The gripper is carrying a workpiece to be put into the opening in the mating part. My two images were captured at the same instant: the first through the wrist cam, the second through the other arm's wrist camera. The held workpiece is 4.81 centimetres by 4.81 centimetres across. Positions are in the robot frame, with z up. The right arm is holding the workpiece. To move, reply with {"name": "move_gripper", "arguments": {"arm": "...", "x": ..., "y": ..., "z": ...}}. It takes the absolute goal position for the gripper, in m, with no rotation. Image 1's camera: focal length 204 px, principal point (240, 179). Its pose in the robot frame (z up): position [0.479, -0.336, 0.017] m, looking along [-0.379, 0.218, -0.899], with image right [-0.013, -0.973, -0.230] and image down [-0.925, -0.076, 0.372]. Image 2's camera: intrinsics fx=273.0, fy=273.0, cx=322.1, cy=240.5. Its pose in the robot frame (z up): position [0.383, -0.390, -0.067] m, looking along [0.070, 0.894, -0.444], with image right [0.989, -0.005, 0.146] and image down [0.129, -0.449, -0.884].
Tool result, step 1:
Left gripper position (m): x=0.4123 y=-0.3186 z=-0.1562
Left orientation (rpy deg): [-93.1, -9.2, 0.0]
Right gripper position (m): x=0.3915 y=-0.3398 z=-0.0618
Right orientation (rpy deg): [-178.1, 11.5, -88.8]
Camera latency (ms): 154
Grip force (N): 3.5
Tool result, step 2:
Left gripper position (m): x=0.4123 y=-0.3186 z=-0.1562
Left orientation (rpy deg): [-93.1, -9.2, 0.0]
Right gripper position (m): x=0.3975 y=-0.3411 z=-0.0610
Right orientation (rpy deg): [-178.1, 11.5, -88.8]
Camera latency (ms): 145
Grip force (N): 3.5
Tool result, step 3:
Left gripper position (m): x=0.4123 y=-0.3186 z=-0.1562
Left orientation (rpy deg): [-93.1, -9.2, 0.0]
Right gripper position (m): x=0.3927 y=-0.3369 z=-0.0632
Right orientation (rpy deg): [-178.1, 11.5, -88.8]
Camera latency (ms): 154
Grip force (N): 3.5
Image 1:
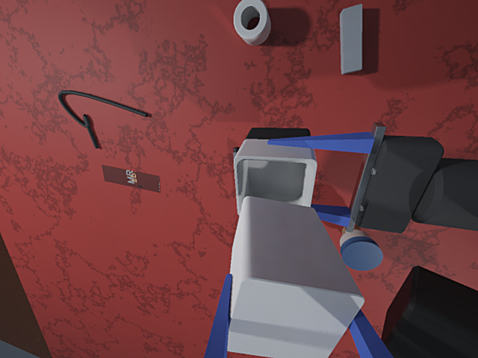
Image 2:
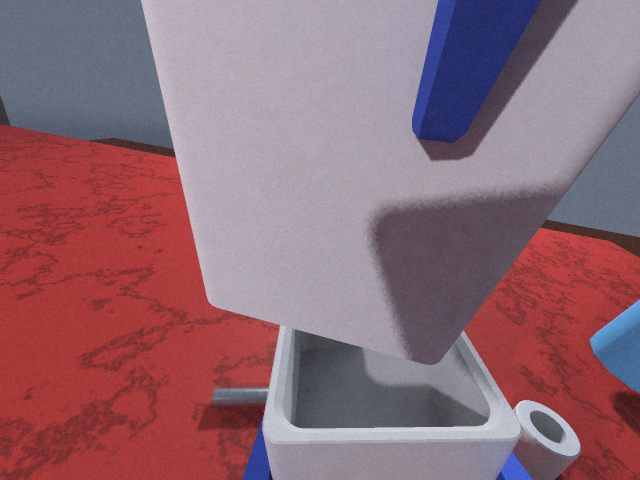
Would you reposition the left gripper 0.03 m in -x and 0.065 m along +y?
{"name": "move_gripper", "arguments": {"arm": "left", "x": 0.3823, "y": -0.2536, "z": -0.1562}}

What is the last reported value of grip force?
3.5 N

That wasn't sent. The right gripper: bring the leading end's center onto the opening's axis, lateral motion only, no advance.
{"name": "move_gripper", "arguments": {"arm": "right", "x": 0.4038, "y": -0.3347, "z": -0.0614}}
